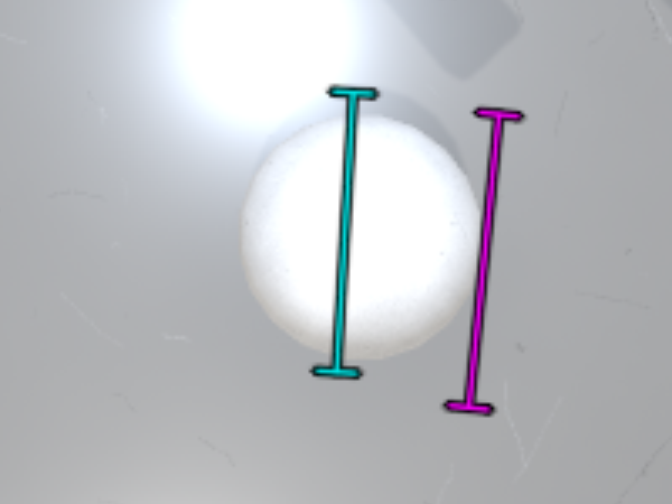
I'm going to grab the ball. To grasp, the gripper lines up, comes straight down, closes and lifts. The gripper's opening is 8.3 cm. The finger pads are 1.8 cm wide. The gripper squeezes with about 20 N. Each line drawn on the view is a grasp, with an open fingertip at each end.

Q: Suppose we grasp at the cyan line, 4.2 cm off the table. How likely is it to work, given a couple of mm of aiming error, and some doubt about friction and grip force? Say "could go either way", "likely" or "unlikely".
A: likely
